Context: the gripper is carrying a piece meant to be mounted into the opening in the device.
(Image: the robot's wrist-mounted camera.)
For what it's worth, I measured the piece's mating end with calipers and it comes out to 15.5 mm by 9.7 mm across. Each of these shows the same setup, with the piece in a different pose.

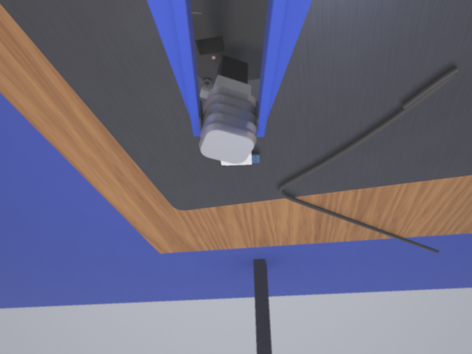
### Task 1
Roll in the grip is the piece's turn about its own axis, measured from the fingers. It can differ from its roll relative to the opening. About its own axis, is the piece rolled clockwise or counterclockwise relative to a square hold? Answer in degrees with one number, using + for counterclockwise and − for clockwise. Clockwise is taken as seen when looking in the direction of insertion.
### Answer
-18.2
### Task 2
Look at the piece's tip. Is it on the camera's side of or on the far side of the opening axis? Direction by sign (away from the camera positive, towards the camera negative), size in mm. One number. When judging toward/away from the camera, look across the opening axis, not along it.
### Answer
6.7
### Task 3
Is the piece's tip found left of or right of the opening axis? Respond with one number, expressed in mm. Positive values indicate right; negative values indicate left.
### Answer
13.5
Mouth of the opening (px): [210, 45]
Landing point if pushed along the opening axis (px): [233, 57]
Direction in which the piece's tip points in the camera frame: [0.04, -0.81, 0.59]
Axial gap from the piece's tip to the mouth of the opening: 8.0 mm

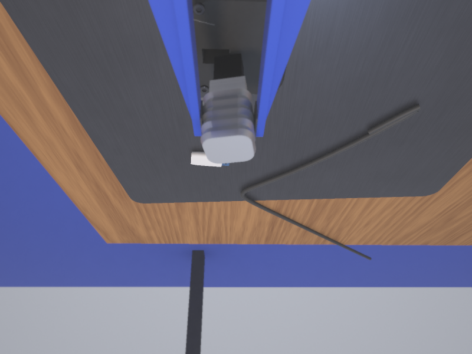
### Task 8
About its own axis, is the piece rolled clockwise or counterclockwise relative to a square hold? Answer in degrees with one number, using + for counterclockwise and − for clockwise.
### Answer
10.2
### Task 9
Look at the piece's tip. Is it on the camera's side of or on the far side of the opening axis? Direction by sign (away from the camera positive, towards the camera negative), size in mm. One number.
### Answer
1.1
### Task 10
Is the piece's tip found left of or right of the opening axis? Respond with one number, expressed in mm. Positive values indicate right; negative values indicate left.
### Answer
7.7
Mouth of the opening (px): [215, 56]
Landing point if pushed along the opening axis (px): [229, 58]
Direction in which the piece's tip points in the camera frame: [-0.01, -0.84, 0.54]
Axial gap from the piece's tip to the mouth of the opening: 2.7 mm

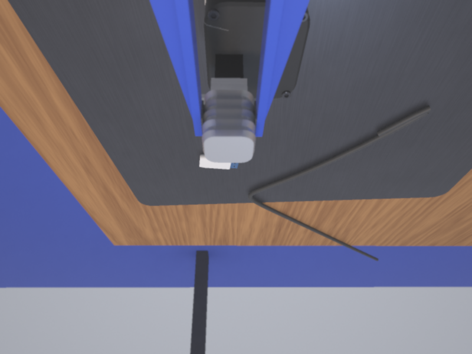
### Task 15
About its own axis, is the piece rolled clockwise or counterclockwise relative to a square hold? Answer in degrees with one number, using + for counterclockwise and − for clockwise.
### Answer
0.0
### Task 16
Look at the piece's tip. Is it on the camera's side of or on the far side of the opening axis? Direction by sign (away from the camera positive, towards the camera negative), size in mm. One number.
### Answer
0.0
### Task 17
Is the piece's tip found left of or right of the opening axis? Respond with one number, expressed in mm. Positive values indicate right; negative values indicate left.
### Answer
0.0
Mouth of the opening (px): [229, 61]
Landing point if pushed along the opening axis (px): [229, 61]
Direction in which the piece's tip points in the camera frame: [-0.01, -0.84, 0.54]
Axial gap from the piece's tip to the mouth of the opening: 0.1 mm

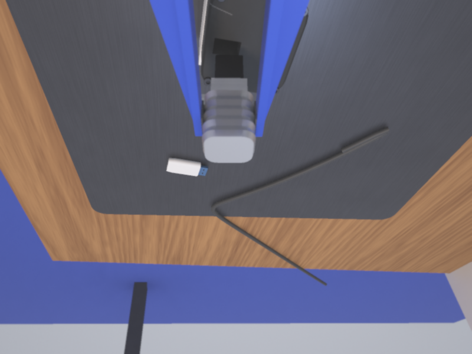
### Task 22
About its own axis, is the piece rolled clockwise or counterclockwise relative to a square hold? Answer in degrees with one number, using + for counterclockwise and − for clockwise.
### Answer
0.0
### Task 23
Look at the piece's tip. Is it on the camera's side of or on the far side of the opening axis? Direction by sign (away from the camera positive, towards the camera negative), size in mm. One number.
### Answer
2.8
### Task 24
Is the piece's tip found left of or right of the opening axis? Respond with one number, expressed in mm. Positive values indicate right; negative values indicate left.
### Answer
0.9
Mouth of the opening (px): [226, 48]
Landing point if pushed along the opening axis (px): [228, 52]
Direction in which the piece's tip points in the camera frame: [-0.01, -0.84, 0.54]
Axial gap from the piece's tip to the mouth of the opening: 10.0 mm

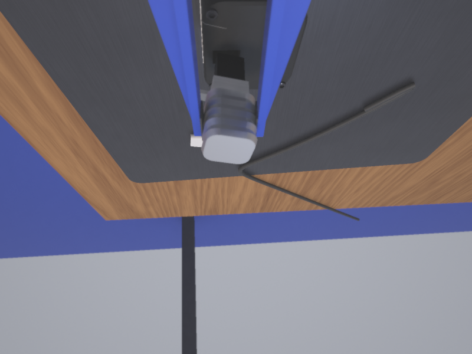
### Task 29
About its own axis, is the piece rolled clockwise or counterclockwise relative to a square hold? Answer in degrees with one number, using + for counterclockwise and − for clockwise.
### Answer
-12.1
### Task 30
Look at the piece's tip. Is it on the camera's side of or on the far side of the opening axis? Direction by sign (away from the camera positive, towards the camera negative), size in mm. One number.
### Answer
1.1
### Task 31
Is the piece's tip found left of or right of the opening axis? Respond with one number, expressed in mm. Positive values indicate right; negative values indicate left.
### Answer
1.4
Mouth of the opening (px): [226, 57]
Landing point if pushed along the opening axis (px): [228, 58]
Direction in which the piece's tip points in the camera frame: [-0.01, -0.84, 0.54]
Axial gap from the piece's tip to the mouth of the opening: 2.7 mm

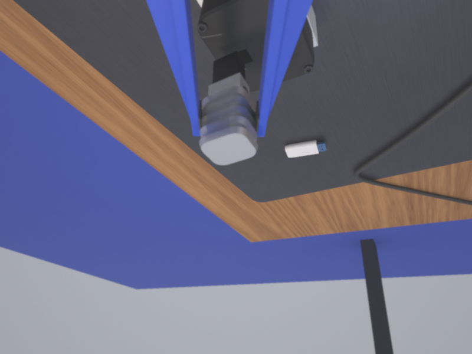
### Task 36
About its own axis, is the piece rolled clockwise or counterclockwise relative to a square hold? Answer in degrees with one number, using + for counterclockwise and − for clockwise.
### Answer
28.7
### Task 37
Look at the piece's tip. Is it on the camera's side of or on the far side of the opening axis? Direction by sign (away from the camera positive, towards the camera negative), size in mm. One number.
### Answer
-7.2
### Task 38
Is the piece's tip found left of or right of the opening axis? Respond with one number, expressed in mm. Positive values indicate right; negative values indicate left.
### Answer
-5.2
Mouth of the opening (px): [238, 59]
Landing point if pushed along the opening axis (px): [230, 48]
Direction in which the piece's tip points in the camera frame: [-0.01, -0.84, 0.54]
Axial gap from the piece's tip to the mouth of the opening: 11.5 mm

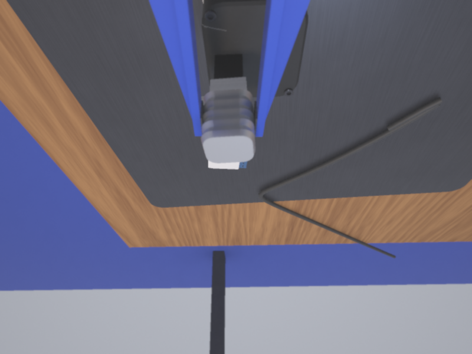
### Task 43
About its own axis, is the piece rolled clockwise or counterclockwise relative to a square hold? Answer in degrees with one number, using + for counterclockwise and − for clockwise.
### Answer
6.3
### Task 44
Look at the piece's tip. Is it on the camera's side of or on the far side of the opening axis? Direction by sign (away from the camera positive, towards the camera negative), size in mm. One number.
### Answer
-0.1
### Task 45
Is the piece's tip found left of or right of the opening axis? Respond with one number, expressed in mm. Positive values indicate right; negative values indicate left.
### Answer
0.1
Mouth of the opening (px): [229, 61]
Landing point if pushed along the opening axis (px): [229, 61]
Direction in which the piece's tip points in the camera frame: [-0.01, -0.84, 0.54]
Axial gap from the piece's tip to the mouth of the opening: 0.1 mm

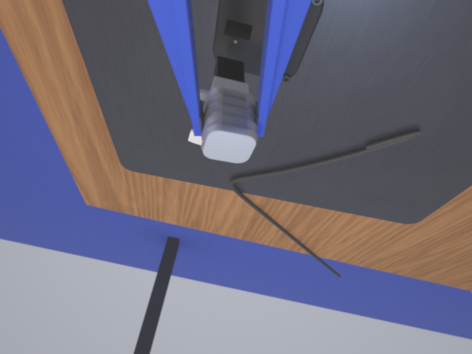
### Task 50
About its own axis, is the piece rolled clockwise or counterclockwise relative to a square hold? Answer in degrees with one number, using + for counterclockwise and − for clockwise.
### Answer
-15.1
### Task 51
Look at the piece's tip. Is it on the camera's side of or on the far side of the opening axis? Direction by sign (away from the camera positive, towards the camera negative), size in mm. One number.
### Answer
12.3
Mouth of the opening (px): [238, 30]
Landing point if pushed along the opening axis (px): [233, 47]
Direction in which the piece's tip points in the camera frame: [-0.02, -0.81, 0.59]
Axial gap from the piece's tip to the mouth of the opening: 17.3 mm
